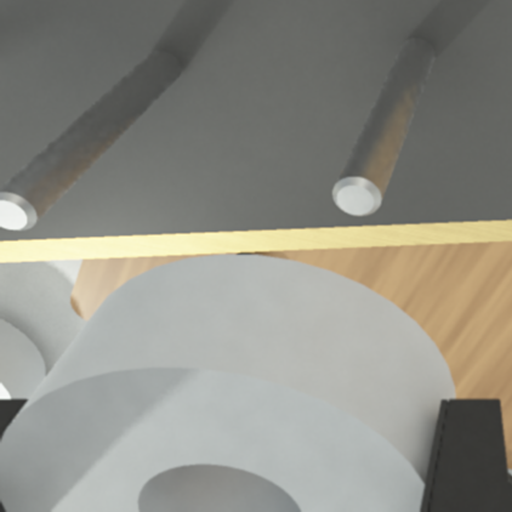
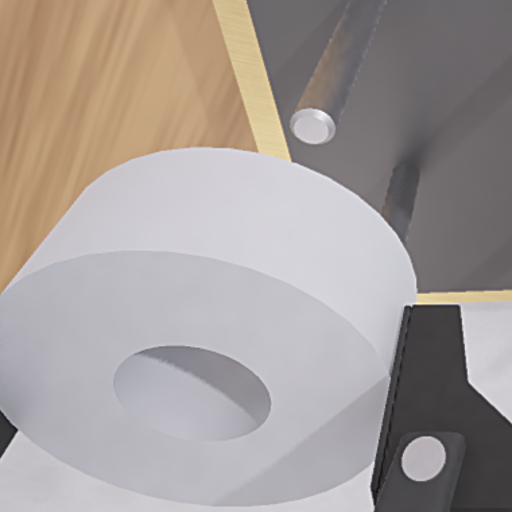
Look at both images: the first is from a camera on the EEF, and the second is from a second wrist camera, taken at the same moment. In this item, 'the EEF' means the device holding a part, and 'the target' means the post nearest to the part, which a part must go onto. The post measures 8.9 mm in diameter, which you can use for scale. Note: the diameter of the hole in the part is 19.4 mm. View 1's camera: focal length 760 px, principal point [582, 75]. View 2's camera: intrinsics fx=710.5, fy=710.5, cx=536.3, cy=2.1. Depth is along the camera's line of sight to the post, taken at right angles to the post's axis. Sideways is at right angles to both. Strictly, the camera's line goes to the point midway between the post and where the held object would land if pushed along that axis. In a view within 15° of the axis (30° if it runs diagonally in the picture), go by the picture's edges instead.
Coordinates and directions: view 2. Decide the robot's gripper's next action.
It's lined up and straight, so slide it straight on.
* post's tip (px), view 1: [355, 200]
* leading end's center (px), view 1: [273, 392]
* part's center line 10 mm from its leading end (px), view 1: [246, 458]
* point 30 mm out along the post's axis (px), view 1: [302, 325]
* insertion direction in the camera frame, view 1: [0.00, -0.47, 0.88]
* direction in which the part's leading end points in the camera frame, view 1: [0.00, -0.48, 0.88]
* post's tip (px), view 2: [311, 130]
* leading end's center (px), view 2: [243, 282]
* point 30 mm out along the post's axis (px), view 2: [259, 248]
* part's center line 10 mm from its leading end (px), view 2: [216, 342]
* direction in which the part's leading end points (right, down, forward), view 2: [0.00, -0.47, 0.88]
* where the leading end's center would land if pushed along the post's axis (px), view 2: [316, 117]
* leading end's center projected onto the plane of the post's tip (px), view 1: [349, 213]
